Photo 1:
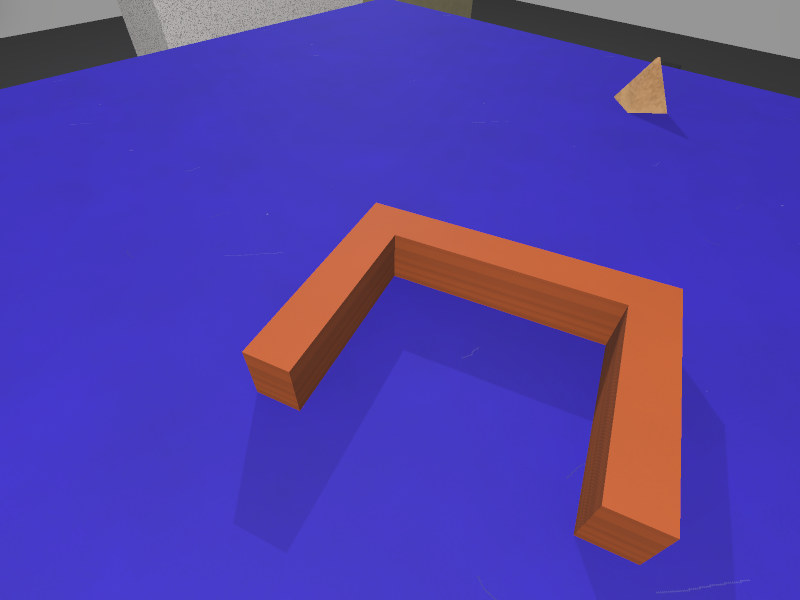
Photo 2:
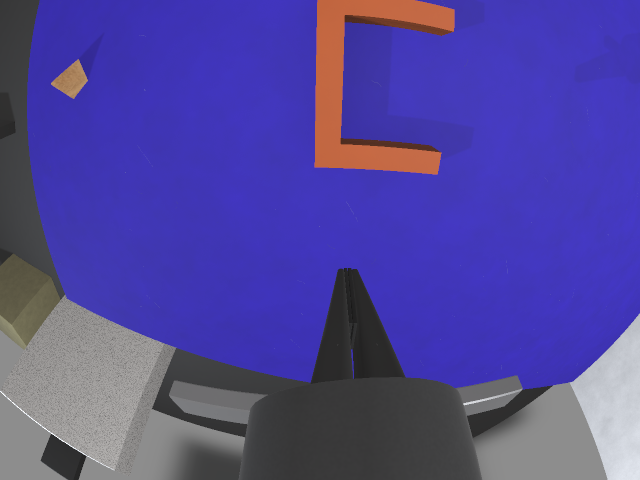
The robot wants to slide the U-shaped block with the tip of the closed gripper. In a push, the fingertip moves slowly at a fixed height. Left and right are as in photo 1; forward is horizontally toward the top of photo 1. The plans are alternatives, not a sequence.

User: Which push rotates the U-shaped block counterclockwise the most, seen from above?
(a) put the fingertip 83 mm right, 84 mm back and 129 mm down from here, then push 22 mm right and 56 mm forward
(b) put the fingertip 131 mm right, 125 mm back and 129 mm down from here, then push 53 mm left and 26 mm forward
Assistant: (a)

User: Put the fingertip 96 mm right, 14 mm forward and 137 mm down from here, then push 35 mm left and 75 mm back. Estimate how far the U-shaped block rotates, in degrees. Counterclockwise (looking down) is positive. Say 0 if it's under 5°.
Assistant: 0

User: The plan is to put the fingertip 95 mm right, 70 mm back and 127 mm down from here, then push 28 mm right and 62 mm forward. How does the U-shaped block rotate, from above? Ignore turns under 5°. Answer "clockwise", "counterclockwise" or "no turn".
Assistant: counterclockwise

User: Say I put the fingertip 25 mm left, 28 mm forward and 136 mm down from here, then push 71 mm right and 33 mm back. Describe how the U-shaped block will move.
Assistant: It slides, and turns clockwise by about 10° (seen from above).

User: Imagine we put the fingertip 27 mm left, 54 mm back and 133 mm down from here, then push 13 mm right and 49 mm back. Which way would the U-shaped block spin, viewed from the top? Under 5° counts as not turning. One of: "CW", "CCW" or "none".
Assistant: CCW

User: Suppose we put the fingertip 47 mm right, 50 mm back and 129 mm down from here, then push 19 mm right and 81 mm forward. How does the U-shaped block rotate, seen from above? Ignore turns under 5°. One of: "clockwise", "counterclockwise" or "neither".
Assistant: clockwise

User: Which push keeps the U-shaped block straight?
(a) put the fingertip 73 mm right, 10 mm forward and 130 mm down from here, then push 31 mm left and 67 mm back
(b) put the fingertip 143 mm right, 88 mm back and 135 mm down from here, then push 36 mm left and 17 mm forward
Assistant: (b)

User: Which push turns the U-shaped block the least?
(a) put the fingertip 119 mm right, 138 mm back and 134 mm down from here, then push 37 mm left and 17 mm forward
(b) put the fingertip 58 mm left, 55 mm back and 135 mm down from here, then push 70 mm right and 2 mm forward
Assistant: (b)
